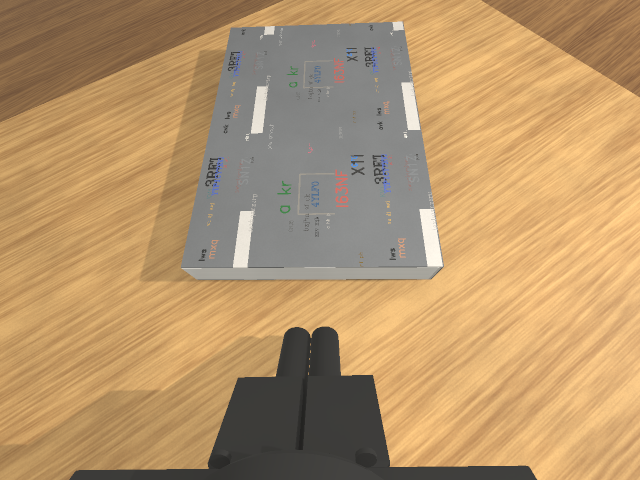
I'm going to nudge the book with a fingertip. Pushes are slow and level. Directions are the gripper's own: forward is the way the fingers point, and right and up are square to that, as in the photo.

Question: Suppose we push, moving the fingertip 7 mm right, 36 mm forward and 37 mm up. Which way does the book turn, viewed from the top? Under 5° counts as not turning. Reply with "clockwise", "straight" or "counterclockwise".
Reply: straight

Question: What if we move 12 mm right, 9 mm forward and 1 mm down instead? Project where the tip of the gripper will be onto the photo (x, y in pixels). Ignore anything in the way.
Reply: [335, 328]
